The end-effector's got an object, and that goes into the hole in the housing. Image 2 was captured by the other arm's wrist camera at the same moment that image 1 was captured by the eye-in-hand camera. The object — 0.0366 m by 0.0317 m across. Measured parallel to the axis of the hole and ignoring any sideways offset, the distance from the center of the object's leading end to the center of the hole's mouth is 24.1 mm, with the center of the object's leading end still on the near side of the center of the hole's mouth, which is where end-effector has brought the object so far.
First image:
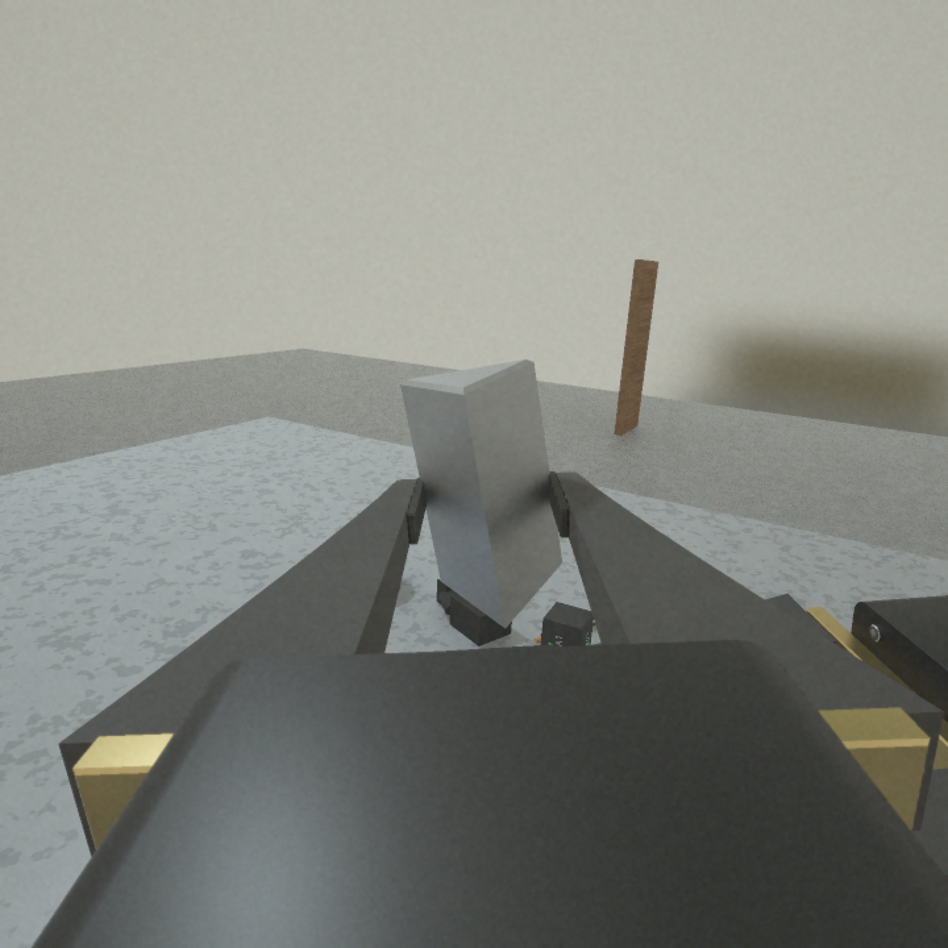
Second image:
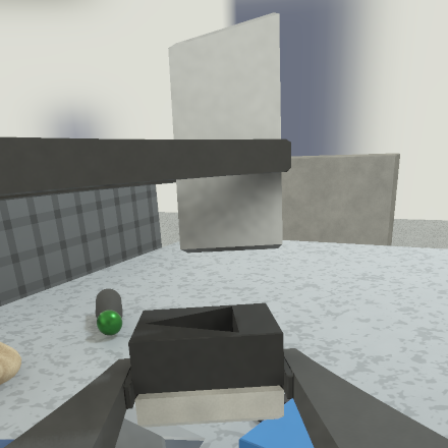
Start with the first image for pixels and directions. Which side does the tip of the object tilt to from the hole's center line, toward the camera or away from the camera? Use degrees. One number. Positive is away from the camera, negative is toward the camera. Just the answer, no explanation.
0
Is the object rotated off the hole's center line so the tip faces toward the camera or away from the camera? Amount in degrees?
0°
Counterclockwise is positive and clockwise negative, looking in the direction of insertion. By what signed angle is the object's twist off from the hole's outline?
-2°
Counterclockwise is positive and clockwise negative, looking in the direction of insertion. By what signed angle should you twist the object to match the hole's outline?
+2°
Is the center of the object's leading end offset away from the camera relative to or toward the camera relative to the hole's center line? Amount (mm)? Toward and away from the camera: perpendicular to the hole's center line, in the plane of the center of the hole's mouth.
away, 14.5 mm
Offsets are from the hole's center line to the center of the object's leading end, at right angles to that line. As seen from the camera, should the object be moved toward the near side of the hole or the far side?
near
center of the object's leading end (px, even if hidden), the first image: [503, 592]
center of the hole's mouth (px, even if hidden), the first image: [492, 698]
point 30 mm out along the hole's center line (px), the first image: [488, 600]
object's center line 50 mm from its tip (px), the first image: [473, 421]
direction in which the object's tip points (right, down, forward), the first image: [0.17, 0.94, 0.29]
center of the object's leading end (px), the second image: [244, 250]
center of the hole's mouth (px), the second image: [205, 320]
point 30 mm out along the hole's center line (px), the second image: [199, 233]
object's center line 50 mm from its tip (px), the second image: [238, 83]
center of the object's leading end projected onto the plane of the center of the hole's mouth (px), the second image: [246, 320]
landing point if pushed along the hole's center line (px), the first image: [506, 666]
